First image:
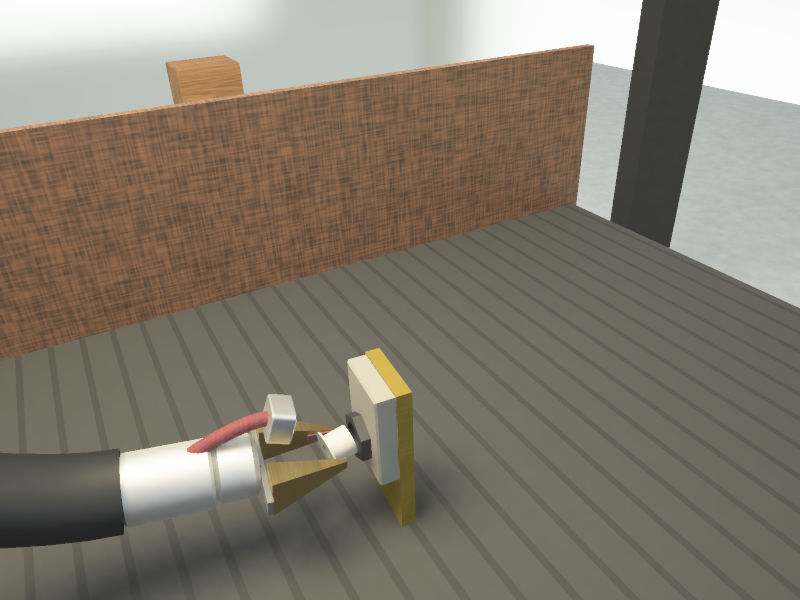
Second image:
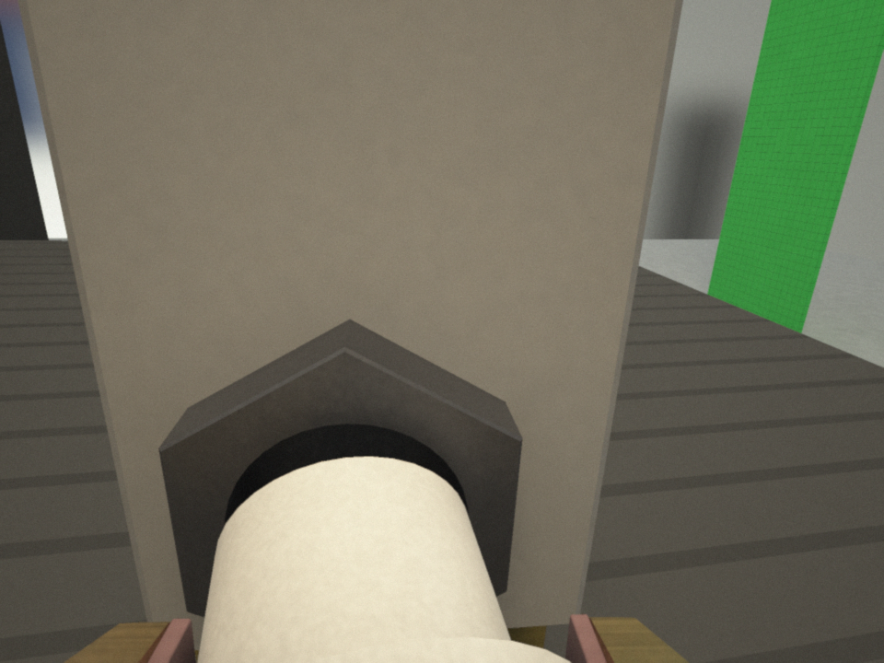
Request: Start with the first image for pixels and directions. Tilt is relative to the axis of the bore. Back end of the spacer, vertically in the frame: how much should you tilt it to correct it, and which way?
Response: 12°, up

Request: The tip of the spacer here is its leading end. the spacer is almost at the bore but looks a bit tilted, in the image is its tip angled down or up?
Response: its tip is angled up.

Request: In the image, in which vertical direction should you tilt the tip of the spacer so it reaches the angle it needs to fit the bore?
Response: Down
